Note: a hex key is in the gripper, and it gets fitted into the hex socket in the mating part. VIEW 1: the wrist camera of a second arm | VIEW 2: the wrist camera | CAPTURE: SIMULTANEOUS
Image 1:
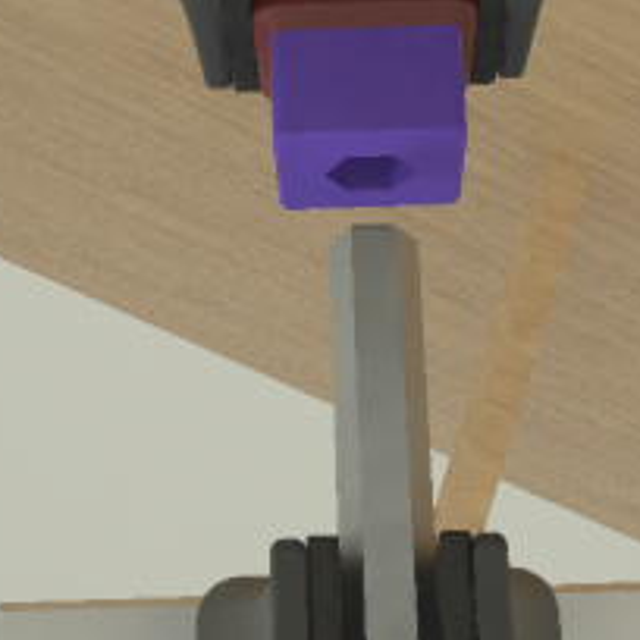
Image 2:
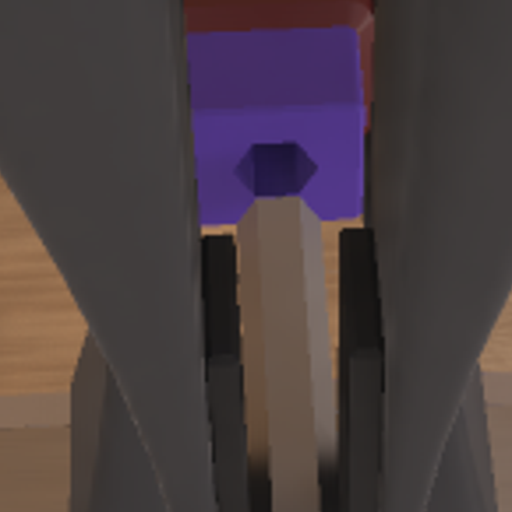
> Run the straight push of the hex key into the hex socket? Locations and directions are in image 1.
Yes. It's lined up and straight, so slide it straight in.
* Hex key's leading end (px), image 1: (373, 237)
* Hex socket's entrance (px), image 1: (370, 173)
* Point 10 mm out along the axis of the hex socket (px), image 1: (375, 290)
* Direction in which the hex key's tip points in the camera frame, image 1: [-0.03, -0.88, 0.47]
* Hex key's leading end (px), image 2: (278, 218)
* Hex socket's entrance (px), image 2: (275, 170)
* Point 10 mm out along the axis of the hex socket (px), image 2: (280, 258)
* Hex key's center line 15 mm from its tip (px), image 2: (286, 358)
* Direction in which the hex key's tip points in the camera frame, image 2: [-0.05, -0.85, 0.52]
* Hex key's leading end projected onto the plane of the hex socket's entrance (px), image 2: (275, 170)
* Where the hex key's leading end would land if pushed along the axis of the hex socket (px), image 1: (370, 173)
